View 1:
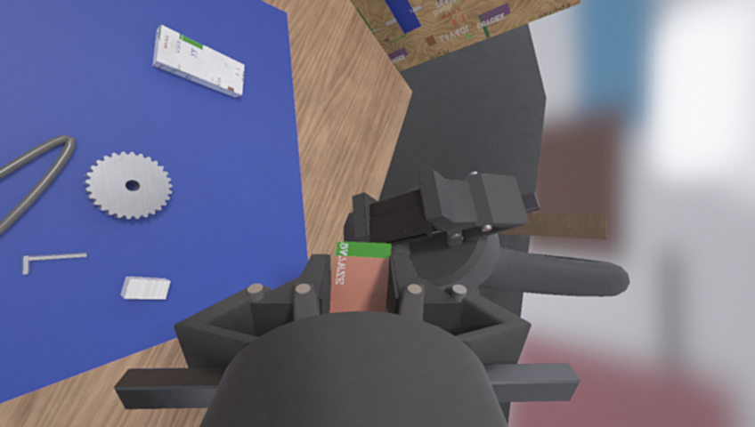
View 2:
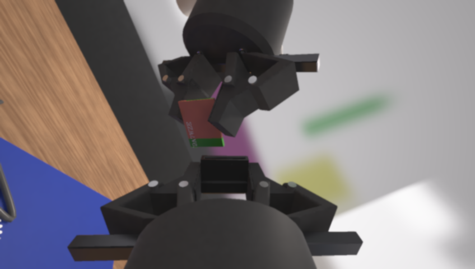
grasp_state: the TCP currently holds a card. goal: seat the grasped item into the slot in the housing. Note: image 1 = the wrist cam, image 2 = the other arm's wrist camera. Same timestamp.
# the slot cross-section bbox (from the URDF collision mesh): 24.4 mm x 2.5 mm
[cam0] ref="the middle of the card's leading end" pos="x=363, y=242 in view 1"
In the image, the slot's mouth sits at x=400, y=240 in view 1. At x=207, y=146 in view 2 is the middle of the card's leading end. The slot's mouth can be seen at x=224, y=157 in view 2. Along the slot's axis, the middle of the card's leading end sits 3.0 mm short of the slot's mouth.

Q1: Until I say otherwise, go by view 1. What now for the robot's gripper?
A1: Tilt the card's tail end 5.9° right and 13.0° to the near side, pivoting on its leading end. Turn it 19.1° counterclockwise, as seen from its tail end. Move the card 16.3 mm right and 5.3 mm to the far side. Then guide it straight in.

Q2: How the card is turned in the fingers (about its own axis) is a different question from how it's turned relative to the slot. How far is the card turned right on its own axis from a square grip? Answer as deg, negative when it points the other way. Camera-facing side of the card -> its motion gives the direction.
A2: -14.0
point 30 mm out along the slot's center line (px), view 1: x=404, y=308
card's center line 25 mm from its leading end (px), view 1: x=357, y=302
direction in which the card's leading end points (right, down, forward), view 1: [0.08, -0.95, 0.30]
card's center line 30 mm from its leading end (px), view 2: x=196, y=102
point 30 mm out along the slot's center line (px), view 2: x=226, y=108
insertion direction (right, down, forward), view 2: [-0.04, 0.97, 0.26]
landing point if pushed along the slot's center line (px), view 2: x=207, y=150
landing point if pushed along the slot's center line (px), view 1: x=364, y=236

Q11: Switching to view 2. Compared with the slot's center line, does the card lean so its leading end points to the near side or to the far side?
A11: far side

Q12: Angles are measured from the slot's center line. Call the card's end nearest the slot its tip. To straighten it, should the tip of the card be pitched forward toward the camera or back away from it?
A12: The tip should be pitched forward toward the camera.
